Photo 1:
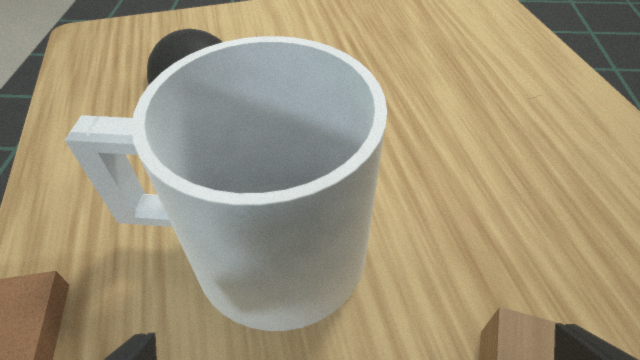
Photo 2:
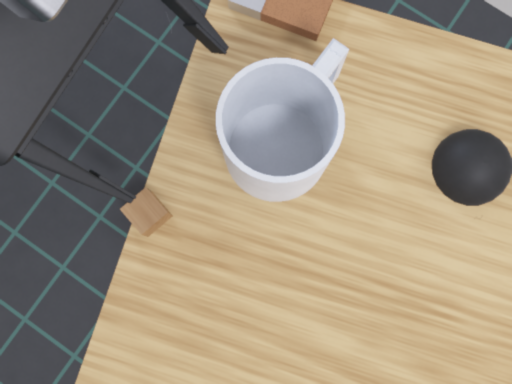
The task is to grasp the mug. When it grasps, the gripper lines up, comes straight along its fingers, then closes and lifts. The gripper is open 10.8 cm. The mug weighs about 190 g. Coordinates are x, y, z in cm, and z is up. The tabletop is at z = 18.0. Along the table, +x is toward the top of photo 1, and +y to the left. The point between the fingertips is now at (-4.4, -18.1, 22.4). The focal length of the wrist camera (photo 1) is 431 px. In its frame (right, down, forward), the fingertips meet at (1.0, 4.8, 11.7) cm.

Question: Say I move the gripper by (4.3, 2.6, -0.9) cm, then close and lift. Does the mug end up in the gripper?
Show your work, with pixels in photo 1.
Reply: Open fingertips: (121, 242) and (428, 236)
Their height above the table: 3.5 cm
Way in: clear.
The fingers overlap it by 3.5 cm from their tips.
Width at the pads: 6.8 cm
Once gripped, the pads press on it about 20° from head-on.
Weight: about 190 g
Center of mass: (258, 198)
The pads can hold that.
Answer: Yes.
